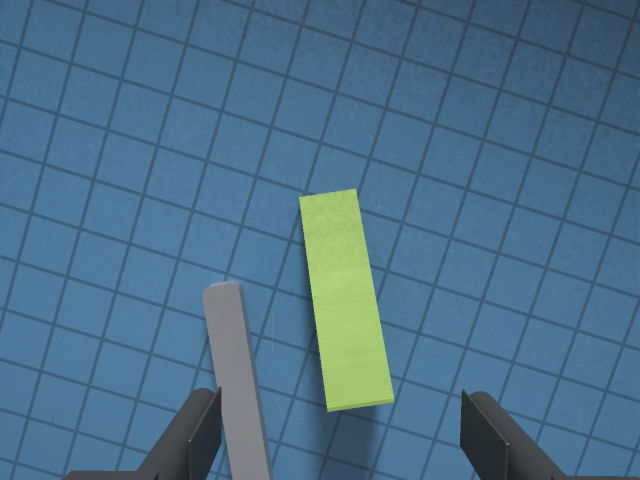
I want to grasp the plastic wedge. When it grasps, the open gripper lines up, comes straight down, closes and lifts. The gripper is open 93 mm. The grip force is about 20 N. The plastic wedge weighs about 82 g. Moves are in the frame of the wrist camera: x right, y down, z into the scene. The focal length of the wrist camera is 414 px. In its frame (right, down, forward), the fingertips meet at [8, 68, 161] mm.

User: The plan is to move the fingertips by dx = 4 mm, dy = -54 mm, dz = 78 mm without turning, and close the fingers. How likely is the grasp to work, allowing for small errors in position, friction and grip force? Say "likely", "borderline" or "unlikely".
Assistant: likely

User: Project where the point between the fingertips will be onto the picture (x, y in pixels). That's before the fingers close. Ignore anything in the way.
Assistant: [341, 264]

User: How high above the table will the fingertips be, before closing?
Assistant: 7 mm

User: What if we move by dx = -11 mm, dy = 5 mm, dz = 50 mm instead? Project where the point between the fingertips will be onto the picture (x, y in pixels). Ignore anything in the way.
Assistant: [315, 384]
